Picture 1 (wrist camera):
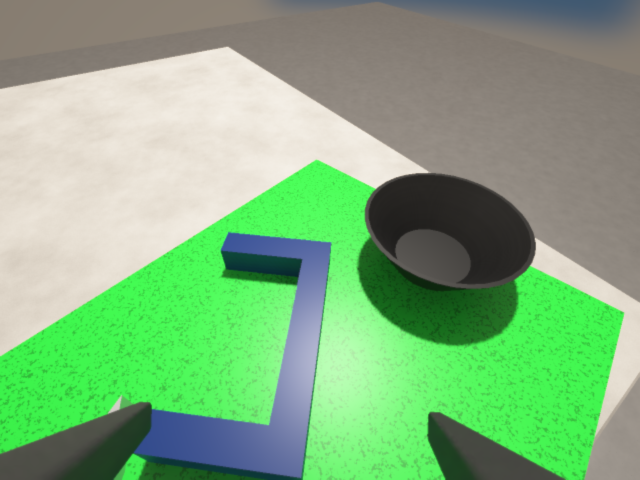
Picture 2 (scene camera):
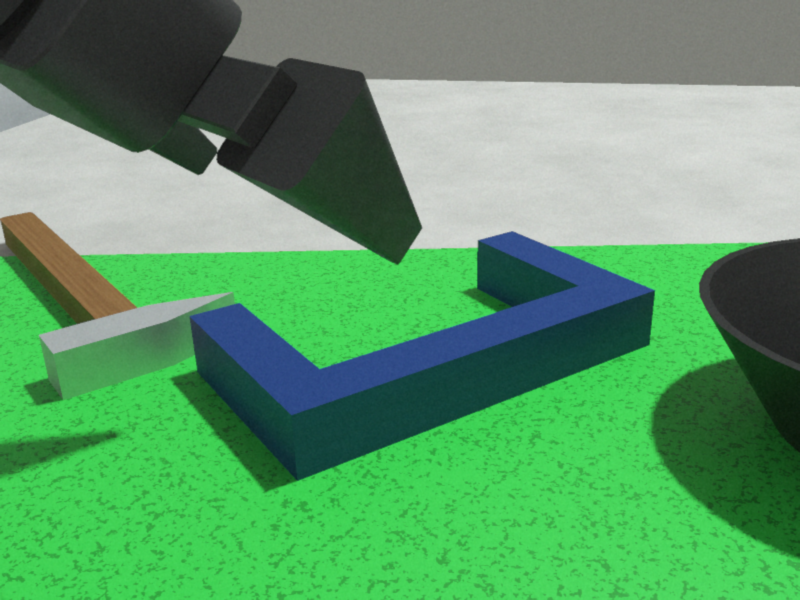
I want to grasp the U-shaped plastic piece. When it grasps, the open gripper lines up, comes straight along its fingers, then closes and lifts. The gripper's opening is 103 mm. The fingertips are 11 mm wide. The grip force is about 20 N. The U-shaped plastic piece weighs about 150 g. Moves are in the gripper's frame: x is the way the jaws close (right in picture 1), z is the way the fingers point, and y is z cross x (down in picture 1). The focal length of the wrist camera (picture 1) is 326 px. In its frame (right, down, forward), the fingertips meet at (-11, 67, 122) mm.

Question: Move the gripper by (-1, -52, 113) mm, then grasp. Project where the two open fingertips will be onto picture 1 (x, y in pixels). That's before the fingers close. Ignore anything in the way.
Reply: (233, 254) and (377, 258)

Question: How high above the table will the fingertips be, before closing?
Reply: 51 mm

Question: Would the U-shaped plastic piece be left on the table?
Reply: Yes

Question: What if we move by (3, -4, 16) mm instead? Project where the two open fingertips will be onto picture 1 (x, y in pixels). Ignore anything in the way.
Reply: (177, 385) and (422, 393)

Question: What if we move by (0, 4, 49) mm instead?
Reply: (200, 370) and (397, 376)
